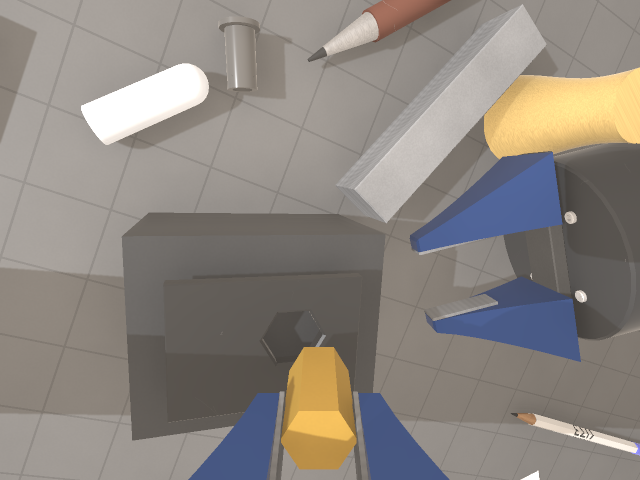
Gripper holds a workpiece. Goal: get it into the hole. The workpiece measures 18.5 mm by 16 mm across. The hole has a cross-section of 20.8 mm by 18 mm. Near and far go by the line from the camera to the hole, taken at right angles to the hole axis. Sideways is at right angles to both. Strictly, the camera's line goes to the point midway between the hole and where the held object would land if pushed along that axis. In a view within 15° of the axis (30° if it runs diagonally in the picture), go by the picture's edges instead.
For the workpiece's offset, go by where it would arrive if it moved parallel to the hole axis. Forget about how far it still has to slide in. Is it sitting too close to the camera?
No
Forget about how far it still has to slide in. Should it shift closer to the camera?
Yes
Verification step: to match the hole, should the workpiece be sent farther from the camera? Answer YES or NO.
NO
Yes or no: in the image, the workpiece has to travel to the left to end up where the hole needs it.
Yes
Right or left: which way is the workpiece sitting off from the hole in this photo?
right
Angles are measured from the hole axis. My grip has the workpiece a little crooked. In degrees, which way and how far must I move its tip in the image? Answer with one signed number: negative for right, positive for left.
15°
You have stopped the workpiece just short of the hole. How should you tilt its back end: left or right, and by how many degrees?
Right, 15°
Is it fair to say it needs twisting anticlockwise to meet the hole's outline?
No
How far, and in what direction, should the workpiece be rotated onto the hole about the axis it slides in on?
3 degrees clockwise
